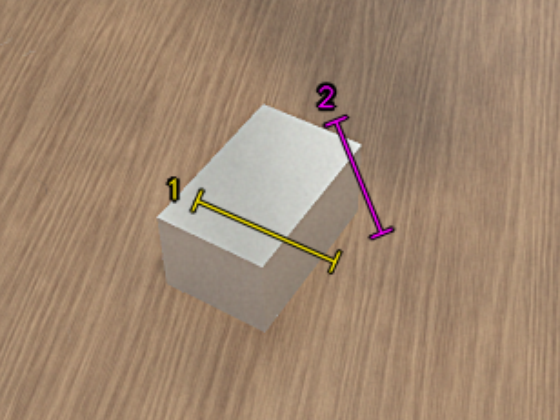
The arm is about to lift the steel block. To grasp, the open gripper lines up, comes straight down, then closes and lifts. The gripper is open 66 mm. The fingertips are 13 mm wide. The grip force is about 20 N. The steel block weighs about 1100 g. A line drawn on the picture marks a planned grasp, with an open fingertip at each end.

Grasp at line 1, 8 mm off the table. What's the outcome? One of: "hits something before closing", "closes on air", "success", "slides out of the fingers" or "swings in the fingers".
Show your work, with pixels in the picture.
Open fingertips: (197, 200) and (335, 261)
Way in: clear.
The fingers overlap it by 32 mm from their tips.
Width at the pads: 46 mm
Once gripped, the pads press on it head-on.
Weight: about 1100 g
Center of mass: (264, 214), 2 mm horizontally from the middle of where it's gripped
The pads can hold that.
Answer: success
